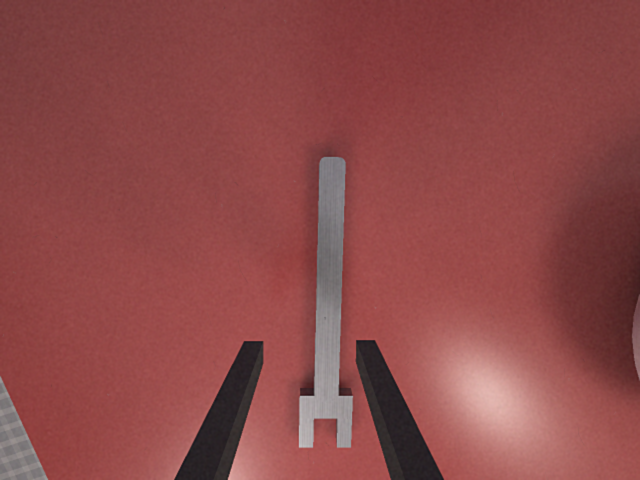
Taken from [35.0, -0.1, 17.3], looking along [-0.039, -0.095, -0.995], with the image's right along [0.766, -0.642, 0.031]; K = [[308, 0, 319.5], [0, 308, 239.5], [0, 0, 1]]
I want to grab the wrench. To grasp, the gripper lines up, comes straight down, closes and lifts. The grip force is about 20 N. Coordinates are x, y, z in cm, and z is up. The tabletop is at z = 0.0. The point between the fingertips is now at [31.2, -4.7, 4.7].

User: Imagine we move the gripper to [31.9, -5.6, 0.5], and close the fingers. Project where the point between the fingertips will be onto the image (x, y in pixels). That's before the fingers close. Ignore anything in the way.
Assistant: [330, 320]

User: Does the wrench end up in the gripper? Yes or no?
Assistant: Yes

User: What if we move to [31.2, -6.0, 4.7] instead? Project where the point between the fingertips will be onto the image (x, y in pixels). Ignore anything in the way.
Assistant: [329, 372]

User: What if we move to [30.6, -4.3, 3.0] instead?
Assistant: [294, 336]
